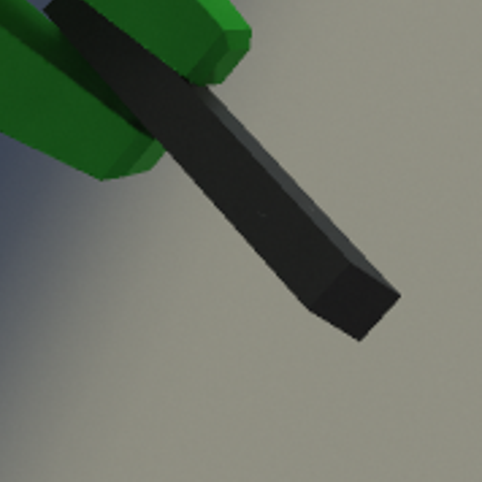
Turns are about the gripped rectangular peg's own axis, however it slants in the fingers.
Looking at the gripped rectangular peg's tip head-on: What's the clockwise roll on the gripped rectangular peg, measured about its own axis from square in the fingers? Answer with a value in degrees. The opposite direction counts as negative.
+7
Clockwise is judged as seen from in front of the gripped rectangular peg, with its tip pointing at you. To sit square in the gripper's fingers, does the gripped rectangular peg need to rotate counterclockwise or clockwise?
Counterclockwise
